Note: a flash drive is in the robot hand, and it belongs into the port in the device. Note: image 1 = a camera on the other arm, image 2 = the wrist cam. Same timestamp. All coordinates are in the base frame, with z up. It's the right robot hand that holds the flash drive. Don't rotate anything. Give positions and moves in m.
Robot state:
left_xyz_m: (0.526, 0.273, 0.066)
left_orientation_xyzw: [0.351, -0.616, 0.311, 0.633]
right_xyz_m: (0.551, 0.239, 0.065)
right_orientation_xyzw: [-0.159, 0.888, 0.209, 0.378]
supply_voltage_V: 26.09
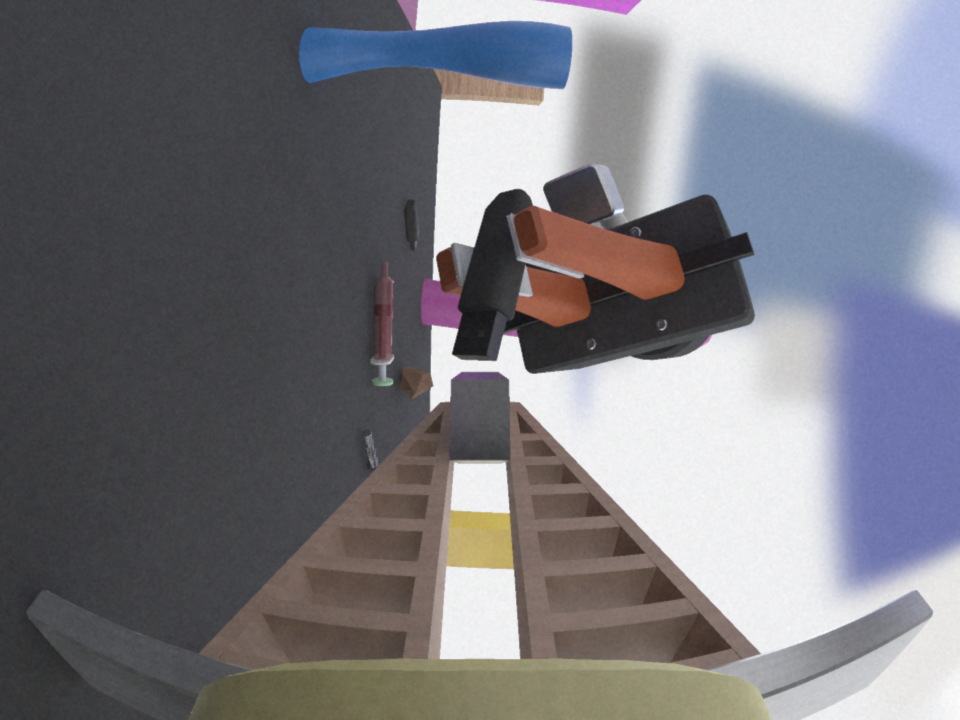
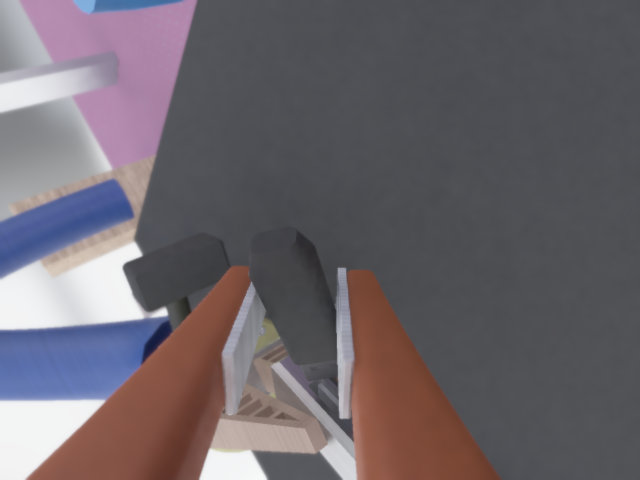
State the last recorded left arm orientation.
[0.351, -0.616, 0.311, 0.633]
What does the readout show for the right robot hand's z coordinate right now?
0.065 m
